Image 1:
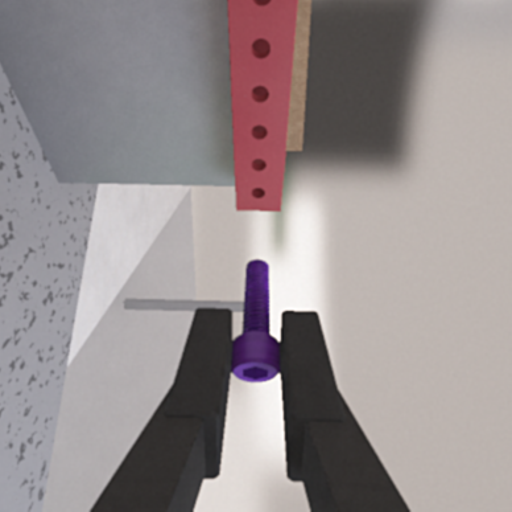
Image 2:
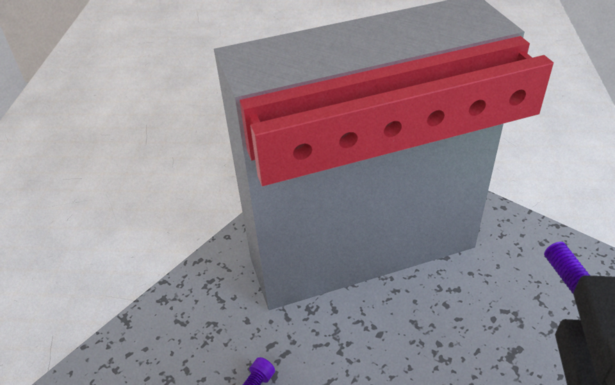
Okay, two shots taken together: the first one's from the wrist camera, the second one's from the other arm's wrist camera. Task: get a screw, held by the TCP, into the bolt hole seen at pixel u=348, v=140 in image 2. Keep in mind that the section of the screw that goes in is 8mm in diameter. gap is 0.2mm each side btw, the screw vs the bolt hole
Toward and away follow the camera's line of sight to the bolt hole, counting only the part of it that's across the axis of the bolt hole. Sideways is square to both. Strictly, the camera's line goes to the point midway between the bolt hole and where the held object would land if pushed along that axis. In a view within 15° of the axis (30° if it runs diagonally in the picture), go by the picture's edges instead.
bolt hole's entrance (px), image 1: [260, 48]
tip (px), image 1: [257, 266]
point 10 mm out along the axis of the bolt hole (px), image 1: [260, 57]
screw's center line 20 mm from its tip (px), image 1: [256, 323]
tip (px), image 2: [554, 249]
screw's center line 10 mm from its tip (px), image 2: [571, 271]
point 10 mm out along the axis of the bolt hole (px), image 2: [357, 154]
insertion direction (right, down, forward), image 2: [-0.32, -0.64, 0.70]
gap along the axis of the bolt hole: 80.6 mm
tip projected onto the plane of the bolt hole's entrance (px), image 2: [439, 116]
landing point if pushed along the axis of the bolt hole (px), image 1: [260, 135]
